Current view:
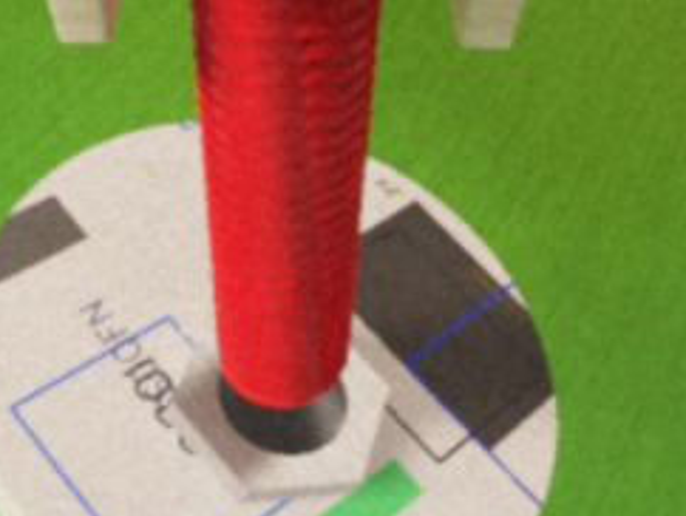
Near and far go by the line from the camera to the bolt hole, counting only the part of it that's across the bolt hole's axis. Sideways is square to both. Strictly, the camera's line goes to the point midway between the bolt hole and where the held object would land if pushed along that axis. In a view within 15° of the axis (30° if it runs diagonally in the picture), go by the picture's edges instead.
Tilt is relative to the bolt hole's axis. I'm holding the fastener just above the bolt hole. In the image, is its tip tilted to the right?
Yes
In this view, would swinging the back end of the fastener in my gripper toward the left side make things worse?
Yes
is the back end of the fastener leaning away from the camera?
no
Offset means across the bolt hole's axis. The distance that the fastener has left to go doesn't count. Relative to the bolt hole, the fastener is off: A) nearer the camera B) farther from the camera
B
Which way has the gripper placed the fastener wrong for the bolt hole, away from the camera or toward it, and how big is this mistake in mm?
Away from the camera, 2.2 mm.
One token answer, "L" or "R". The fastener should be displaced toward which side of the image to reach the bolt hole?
R
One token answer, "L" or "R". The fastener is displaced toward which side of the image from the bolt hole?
L
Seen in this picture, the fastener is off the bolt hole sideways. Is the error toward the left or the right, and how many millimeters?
Toward the left, 3.1 mm
